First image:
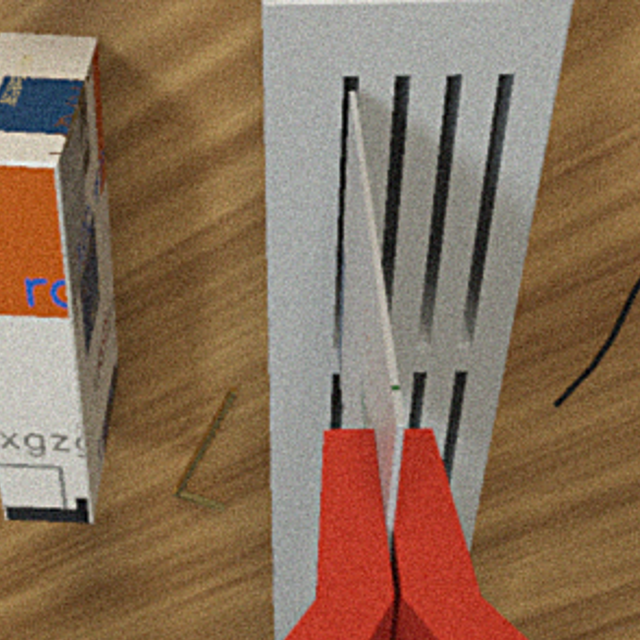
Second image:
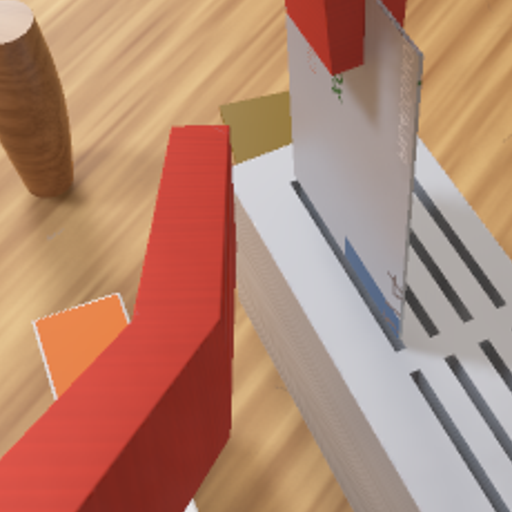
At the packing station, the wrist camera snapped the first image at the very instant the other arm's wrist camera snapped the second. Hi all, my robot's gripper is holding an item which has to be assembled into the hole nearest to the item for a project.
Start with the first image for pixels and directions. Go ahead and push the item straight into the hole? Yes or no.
Yes. It's lined up and straight, so push it straight in.

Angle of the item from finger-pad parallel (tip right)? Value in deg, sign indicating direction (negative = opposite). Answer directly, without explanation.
0.0
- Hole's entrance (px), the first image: (344, 227)
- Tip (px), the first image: (345, 237)
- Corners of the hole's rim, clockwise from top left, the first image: (343, 76), (359, 76), (346, 349), (333, 349)
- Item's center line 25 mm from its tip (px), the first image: (354, 313)
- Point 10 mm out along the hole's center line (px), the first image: (347, 255)
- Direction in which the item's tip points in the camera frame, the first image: [0.00, -0.72, 0.70]
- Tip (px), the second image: (344, 252)
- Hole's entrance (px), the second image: (344, 260)
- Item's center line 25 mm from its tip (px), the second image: (345, 183)
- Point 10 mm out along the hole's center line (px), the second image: (344, 234)
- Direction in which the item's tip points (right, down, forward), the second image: [0.05, 0.61, 0.79]
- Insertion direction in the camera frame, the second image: [0.05, 0.61, 0.79]
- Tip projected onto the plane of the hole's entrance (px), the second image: (344, 260)
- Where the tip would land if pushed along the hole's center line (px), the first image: (344, 227)

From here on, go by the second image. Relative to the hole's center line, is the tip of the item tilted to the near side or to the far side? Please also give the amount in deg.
0.3 deg to the far side
